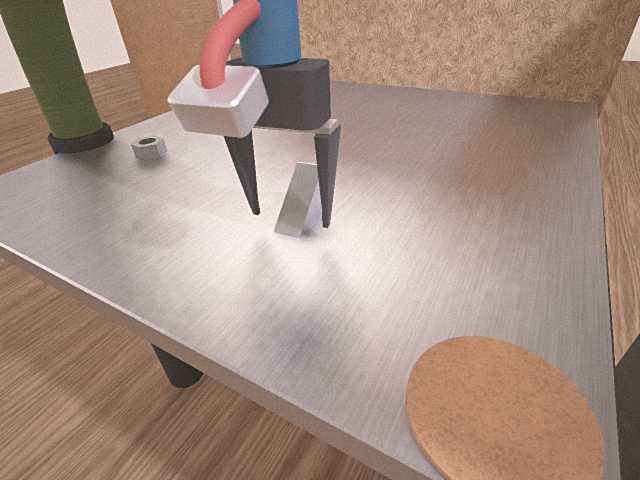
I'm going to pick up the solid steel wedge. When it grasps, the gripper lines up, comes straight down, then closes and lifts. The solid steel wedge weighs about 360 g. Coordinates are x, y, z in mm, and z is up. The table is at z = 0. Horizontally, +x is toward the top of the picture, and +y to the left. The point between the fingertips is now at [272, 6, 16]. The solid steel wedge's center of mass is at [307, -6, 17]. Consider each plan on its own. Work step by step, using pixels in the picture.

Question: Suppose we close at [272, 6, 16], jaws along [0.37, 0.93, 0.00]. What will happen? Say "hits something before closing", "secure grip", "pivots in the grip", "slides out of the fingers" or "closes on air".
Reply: Open fingertips: [259, 214] and [323, 226]
Their height above the table: 16 mm
Way in: clear.
Between the pads: nothing. They close 8 mm short of it.
Answer: closes on air

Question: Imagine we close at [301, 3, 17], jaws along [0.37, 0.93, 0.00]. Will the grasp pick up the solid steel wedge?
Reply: Open fingertips: [265, 199] and [325, 209]
Their height above the table: 17 mm
Way in: clear.
The fingers overlap it by 12 mm from their tips.
Width at the pads: 28 mm
Once gripped, the pads press on it about 5° from head-on.
Weight: about 360 g
Center of mass: [303, 200], 8 mm horizontally from the middle of where it's gripped
The pads can hold that.
Answer: Yes.

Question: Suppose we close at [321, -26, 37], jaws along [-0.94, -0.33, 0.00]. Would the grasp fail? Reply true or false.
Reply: Open fingertips: [312, 162] and [334, 189]
Their height above the table: 37 mm
Way in: clear.
The fingers overlap it by 11 mm from their tips.
They meet a corner or a slope.
That's too steep for friction to hold.
Answer: true

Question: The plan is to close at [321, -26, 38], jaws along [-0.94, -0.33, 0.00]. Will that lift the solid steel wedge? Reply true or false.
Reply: Open fingertips: [312, 162] and [334, 189]
Their height above the table: 38 mm
Way in: clear.
The fingers overlap it by 11 mm from their tips.
They only catch its edge, so the first finger pushes it aside.
Answer: false

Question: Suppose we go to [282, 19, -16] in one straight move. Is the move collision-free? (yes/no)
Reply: Path of the gripper's tip: [290, 220] to [281, 242]
Height above the table: 16 mm to -16 mm
After 19 mm, a finger hits the table at [253, 226].
Answer: no

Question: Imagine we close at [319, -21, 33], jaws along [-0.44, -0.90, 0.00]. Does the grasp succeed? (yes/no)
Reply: Open fingertips: [289, 175] and [348, 185]
Their height above the table: 33 mm
Way in: clear.
The fingers overlap it by 16 mm from their tips.
Width at the pads: 29 mm
Once gripped, the pads press on it head-on.
Weight: about 360 g
Center of mass: [303, 200], 18 mm horizontally from the middle of where it's gripped
The pads can hold that.
Answer: yes
